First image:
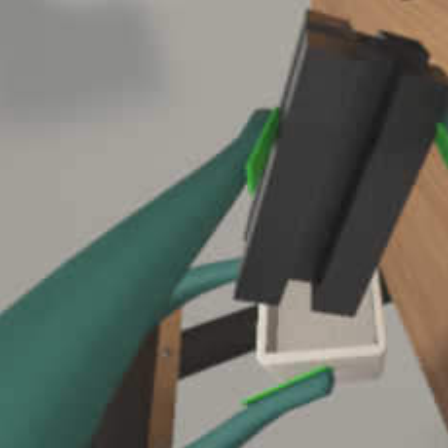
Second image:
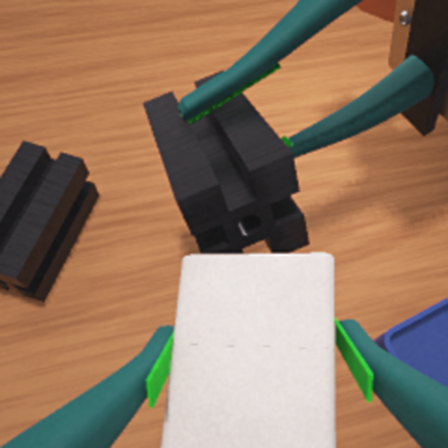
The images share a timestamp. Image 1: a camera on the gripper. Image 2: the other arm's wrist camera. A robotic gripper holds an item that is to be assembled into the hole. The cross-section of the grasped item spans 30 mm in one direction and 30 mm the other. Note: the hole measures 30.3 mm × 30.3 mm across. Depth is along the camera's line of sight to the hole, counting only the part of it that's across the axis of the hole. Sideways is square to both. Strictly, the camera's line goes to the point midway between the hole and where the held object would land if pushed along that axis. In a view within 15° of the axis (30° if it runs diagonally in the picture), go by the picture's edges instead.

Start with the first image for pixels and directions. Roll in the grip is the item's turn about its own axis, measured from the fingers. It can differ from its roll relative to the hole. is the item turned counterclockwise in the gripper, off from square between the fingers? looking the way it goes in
yes
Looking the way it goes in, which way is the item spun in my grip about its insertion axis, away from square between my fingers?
Counterclockwise
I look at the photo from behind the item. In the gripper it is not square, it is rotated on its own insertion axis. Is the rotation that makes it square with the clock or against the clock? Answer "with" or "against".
with
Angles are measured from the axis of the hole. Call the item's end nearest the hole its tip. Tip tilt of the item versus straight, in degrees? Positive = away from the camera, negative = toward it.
-18°
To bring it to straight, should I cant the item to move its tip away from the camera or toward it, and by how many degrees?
Tip away from the camera, 18°
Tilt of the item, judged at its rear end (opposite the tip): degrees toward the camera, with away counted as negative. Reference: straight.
-18°
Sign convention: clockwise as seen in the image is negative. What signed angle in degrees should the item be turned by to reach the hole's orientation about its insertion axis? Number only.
2
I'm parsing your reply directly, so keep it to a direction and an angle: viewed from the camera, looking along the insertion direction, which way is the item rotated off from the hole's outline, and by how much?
clockwise 2°
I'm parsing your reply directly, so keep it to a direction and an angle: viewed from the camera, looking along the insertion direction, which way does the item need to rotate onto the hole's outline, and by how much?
counterclockwise 2°
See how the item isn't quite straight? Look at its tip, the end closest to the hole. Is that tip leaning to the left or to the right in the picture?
Left
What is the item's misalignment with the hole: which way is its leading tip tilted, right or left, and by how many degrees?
Left, 28 degrees
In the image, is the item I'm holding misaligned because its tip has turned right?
No
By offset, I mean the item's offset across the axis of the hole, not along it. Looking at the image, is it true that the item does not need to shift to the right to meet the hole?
No
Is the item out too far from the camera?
Yes
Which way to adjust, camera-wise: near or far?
Near.
